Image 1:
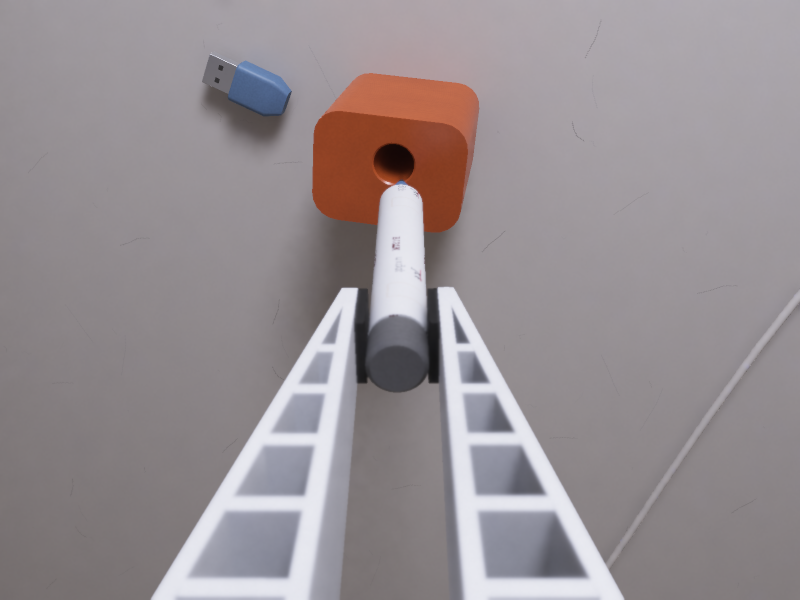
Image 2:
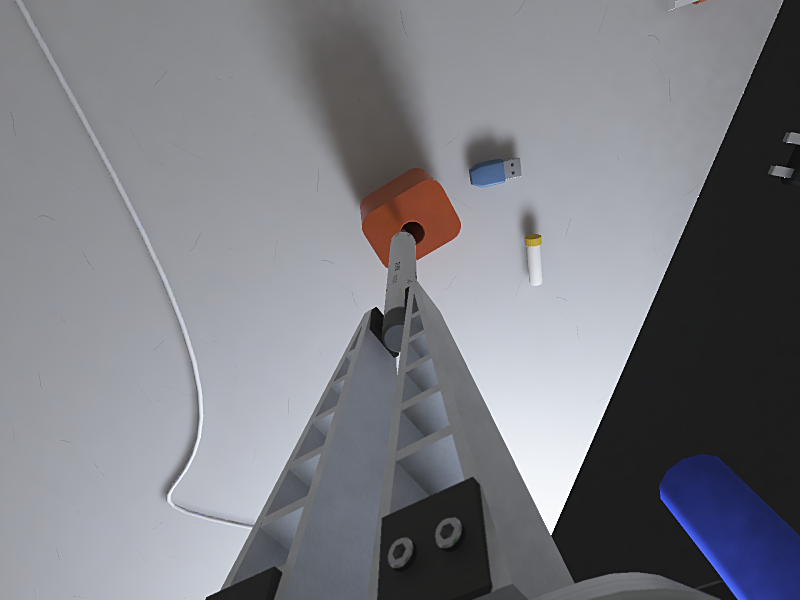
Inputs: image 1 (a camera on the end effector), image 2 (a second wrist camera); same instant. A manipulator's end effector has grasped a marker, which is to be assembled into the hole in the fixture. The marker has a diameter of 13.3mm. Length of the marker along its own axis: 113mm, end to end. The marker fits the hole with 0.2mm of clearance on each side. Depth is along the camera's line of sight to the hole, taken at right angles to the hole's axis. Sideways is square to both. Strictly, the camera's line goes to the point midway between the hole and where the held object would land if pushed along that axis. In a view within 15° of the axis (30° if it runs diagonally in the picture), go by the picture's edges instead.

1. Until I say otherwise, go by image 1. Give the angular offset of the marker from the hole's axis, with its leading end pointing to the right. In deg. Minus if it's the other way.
-7
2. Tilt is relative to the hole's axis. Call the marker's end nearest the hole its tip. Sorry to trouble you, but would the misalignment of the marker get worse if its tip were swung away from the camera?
Yes
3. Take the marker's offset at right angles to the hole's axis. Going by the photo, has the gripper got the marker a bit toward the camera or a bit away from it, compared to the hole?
A bit away from the camera, 3 mm.
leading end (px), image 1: (401, 181)
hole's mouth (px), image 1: (393, 164)
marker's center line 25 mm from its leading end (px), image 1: (400, 209)
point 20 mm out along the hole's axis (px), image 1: (383, 185)
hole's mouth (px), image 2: (412, 233)
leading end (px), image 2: (403, 230)
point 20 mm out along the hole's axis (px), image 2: (416, 242)
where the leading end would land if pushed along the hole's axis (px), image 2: (403, 229)
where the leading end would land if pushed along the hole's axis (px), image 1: (402, 179)
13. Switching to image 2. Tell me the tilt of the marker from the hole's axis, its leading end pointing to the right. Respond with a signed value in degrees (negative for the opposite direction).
8
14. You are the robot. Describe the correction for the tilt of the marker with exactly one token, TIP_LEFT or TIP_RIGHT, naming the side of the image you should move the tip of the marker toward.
TIP_LEFT
